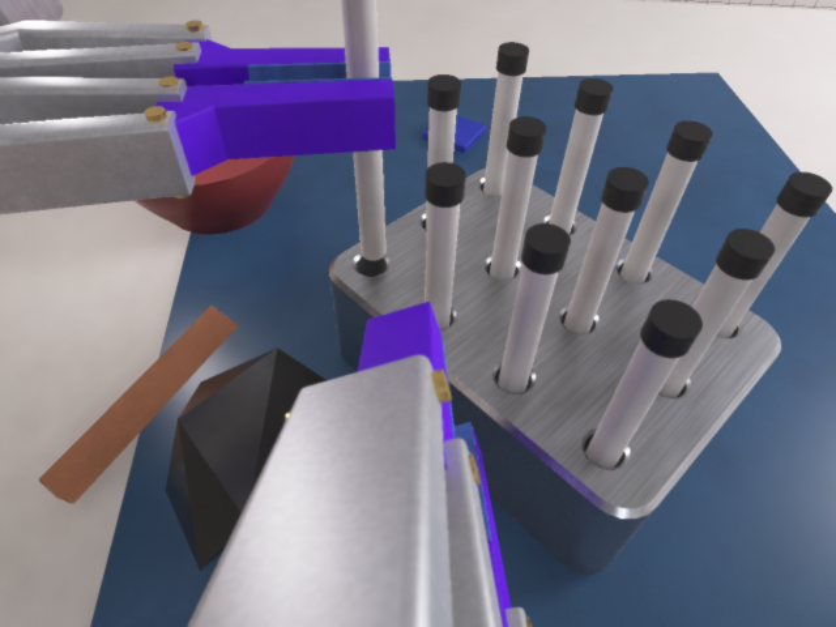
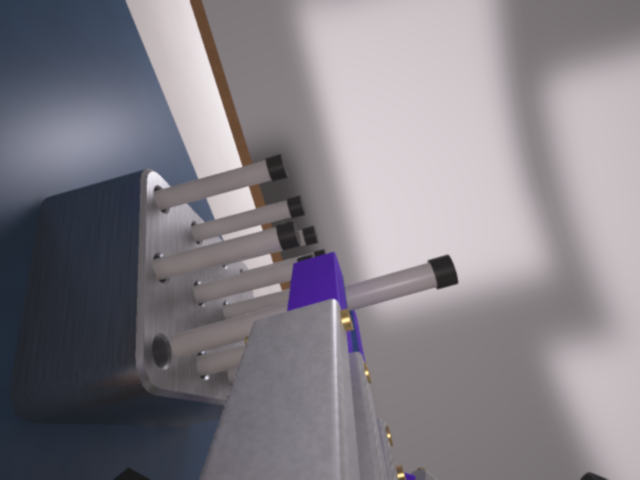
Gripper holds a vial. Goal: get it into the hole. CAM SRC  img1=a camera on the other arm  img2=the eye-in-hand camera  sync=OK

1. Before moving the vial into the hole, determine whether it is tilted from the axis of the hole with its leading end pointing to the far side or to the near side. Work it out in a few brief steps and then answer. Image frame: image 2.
If it were straight, the vial would be seen about 63° from end-on
It's seen about 61° from end-on
Its back end leans 63 - 61 = 2° to the near side, so its leading end points to the far side
Answer: far side
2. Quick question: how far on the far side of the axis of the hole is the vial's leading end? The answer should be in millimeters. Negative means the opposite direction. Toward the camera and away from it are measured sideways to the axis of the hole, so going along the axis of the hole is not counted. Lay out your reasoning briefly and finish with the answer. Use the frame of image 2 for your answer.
Image 2: leading end at [176, 346], hole at [162, 351]
Image 1: leading end at [373, 253], hole at [371, 263]
Let g be the gap along the axis, d the offset away from image 2's camera, and s the offset downward in image 2
s ≈ -0.6 mm
In image 2 it looks 4.9 mm out along the axis: 0.87 g + 0.48 d = 4.9
In image 1 it looks 1.1 mm across the axis (right is positive): 0.82 d - 0.57 s = 1.1
Solving: g = 5.1 mm, d = 0.9 mm
Answer: 0.9
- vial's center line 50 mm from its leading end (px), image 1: [365, 119]
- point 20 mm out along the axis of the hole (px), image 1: [368, 219]
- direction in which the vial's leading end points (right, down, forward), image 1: [-0.01, 0.68, 0.73]
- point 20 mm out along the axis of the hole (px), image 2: [215, 338]
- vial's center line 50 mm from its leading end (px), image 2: [309, 309]
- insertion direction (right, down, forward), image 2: [-0.96, 0.25, 0.09]
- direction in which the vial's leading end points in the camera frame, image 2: [-0.95, 0.28, 0.11]
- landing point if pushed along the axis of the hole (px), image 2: [163, 349]
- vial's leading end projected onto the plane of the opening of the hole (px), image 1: [374, 263]
